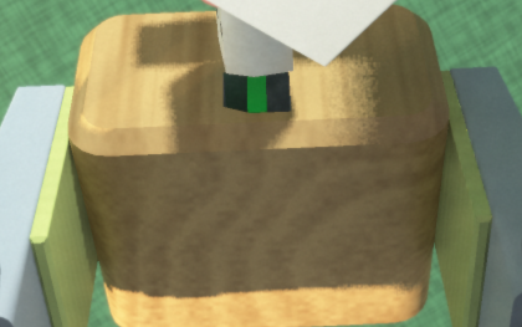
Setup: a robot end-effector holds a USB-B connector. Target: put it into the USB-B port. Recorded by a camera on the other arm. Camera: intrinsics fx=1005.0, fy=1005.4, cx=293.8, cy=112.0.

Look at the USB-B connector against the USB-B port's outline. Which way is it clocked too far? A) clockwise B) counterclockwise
B
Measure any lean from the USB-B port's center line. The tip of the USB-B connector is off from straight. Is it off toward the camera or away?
away
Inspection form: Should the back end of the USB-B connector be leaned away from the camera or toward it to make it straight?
The back end should be leaned 3.1° away from the camera.
